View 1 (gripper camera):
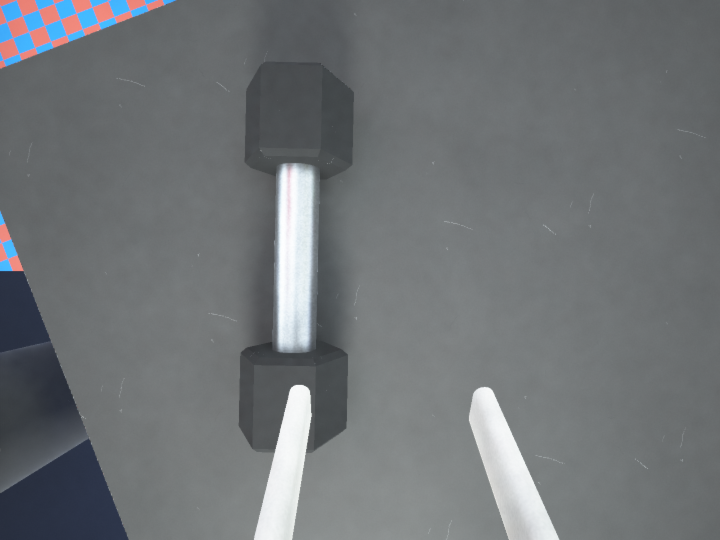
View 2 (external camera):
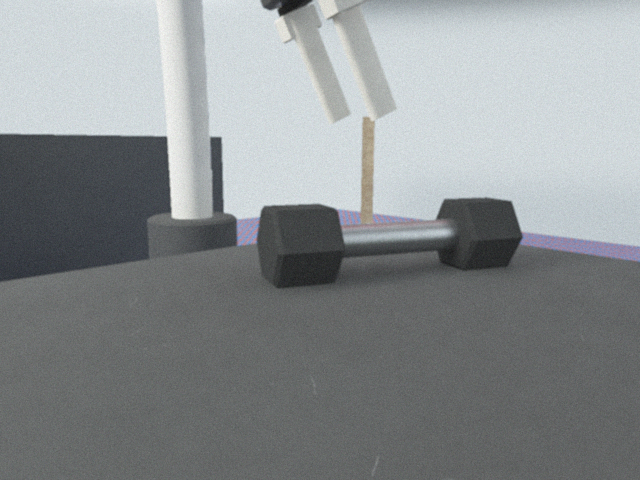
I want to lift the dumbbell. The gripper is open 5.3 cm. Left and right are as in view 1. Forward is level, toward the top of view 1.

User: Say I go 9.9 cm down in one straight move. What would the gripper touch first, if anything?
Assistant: The dumbbell
